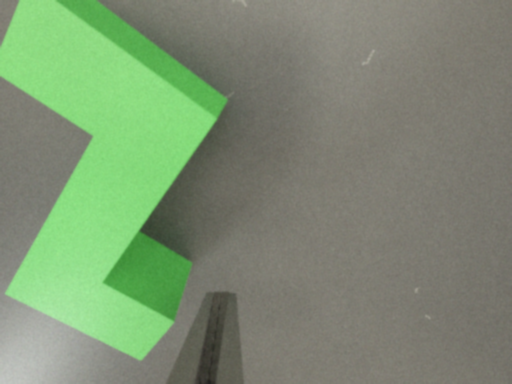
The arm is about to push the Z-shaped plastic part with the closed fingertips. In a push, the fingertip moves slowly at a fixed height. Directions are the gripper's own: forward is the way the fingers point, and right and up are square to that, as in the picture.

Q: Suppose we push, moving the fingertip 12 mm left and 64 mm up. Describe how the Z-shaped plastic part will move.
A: It slides, and turns counterclockwise by about 15° (seen from above).
